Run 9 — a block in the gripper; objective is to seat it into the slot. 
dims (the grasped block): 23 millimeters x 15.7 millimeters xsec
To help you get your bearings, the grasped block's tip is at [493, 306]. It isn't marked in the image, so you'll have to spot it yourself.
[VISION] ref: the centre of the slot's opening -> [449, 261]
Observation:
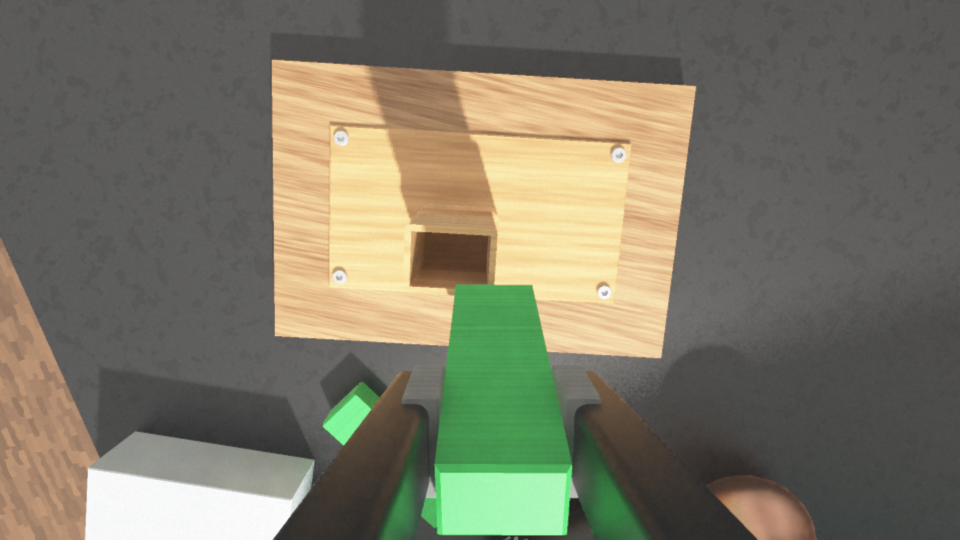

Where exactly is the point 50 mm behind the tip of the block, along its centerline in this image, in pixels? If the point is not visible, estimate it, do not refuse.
[498, 405]
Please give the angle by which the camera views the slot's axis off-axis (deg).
10°
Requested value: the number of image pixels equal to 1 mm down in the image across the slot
3.1
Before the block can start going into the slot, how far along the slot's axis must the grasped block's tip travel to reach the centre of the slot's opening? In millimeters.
Hard to tell from nearly end-on: roughly 0 to 13 mm. A side view would help.
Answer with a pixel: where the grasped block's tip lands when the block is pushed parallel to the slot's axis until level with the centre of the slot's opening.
[493, 300]
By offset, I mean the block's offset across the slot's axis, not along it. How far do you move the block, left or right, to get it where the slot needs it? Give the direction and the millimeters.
13.8 mm left
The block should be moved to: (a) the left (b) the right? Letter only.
a
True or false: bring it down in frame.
False
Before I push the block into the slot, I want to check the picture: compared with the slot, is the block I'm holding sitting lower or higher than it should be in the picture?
lower
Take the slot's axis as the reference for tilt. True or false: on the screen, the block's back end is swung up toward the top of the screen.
False
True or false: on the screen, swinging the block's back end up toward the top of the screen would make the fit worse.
False
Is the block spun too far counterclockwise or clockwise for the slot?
Counterclockwise
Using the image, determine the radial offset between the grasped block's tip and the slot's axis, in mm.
18.8 mm
